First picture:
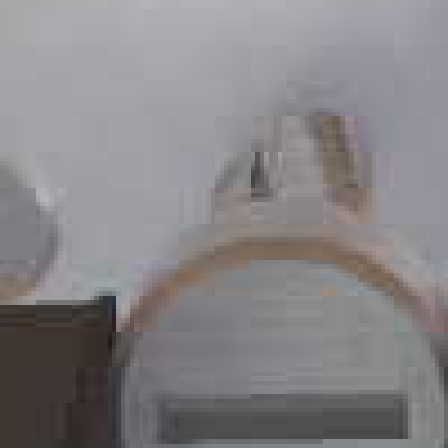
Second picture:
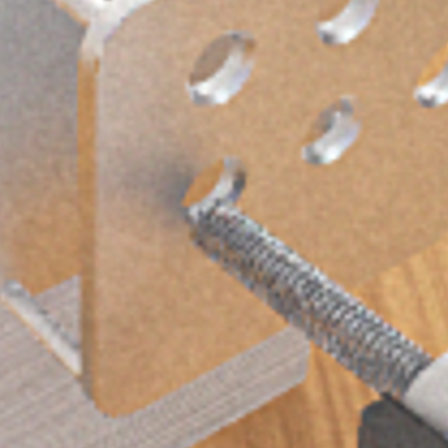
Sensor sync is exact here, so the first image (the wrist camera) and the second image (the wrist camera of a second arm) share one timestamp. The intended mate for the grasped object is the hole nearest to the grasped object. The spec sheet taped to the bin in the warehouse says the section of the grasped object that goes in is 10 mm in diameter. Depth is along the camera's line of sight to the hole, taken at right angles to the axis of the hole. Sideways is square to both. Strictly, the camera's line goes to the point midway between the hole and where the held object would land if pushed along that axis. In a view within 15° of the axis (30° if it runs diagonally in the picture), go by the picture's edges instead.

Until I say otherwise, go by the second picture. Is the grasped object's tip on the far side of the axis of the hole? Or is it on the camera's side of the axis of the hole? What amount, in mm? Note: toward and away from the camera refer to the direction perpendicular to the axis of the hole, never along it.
far side, 2.4 mm

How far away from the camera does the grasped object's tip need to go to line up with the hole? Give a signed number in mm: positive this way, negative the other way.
-2.4

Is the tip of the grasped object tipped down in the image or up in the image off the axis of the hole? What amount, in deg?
down, 2.7°

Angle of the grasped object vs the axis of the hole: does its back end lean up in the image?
yes

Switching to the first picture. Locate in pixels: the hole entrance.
(290, 217)

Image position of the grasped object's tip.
(313, 167)

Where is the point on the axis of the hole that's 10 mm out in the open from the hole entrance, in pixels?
(292, 247)

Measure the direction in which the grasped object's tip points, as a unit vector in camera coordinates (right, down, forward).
[0.10, -0.15, 0.98]

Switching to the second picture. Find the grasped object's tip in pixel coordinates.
(208, 221)

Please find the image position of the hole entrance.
(214, 192)

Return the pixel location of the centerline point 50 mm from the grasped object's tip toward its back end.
(431, 395)

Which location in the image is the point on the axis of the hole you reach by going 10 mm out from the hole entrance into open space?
(253, 225)

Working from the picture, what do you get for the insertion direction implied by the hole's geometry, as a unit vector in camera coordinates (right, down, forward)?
[-0.57, -0.56, 0.60]

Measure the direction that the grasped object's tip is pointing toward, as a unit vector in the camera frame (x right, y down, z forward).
[-0.61, -0.54, 0.58]

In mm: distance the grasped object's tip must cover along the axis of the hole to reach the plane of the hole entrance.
1.4 mm

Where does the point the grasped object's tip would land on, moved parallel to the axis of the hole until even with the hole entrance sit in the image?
(203, 216)

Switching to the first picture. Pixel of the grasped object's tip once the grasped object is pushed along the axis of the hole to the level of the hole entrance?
(313, 164)
